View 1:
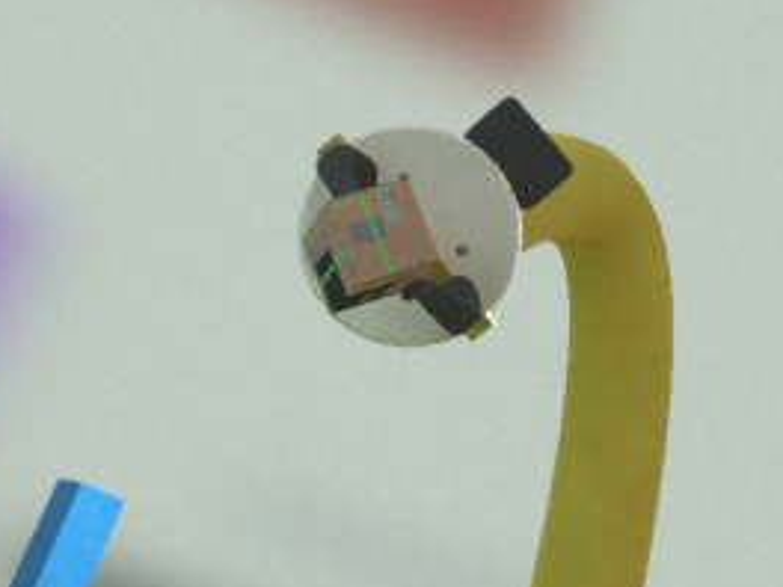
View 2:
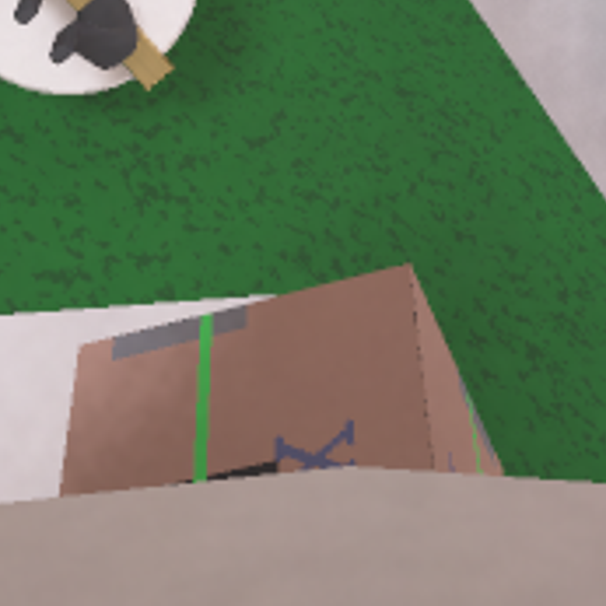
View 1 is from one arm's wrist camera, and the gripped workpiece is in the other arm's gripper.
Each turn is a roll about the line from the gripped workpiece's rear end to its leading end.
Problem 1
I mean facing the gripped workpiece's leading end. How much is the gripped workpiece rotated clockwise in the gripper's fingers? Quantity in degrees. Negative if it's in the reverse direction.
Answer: +19
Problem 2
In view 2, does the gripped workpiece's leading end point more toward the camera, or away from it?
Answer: away
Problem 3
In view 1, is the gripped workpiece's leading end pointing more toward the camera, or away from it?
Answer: toward
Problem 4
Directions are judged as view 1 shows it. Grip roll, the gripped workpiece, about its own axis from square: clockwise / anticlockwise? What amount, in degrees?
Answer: clockwise, 19°
